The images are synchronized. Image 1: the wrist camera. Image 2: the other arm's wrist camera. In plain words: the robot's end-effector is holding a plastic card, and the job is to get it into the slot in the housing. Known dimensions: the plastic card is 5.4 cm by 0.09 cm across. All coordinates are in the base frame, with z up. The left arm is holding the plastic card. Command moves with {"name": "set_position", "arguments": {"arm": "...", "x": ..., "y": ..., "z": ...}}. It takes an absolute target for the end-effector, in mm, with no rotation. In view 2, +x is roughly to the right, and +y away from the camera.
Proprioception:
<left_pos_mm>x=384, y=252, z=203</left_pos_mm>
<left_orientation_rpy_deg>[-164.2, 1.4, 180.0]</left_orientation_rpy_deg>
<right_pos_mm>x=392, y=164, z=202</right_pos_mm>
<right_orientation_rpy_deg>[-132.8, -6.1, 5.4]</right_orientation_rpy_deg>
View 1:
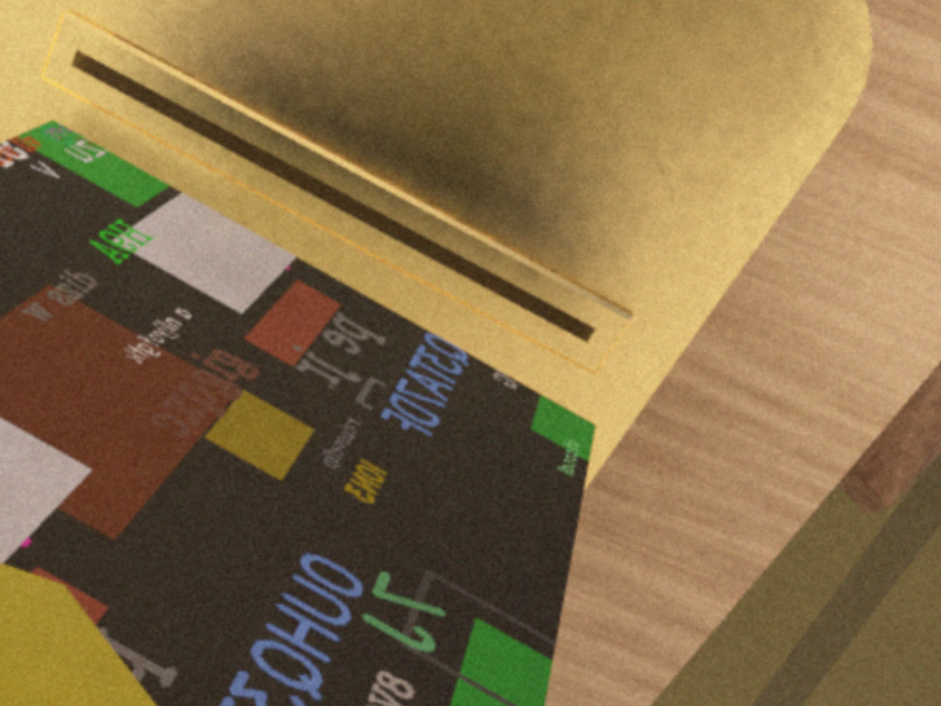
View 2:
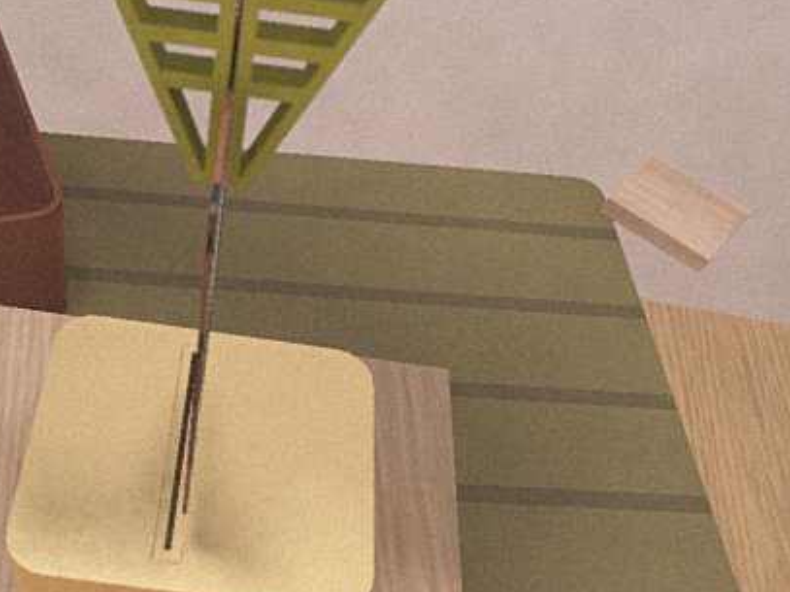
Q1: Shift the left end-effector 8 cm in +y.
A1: {"name": "set_position", "arguments": {"arm": "left", "x": 384, "y": 332, "z": 203}}

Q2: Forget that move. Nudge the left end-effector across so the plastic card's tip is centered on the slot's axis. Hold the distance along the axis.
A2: {"name": "set_position", "arguments": {"arm": "left", "x": 382, "y": 249, "z": 203}}
